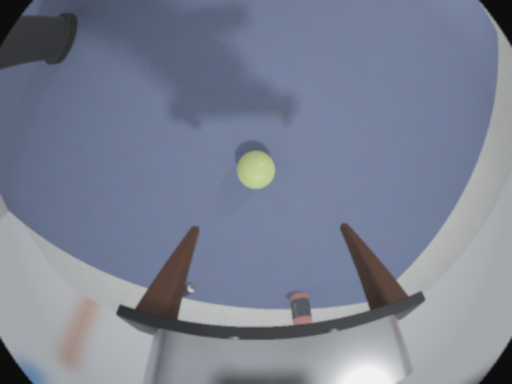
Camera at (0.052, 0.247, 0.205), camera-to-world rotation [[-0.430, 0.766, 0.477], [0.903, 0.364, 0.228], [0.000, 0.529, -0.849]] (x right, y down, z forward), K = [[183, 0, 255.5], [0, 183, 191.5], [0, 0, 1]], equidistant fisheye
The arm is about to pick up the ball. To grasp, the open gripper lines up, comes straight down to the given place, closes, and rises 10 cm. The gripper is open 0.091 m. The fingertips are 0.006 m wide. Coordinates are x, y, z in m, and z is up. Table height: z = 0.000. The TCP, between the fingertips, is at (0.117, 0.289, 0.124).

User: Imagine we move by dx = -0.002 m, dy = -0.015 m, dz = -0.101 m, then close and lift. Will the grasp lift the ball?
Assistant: No.
